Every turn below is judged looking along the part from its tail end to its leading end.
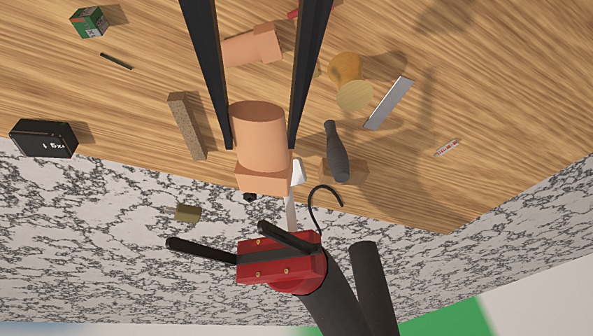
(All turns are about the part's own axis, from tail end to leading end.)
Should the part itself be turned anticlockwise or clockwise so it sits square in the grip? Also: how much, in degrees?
anticlockwise, 13 degrees
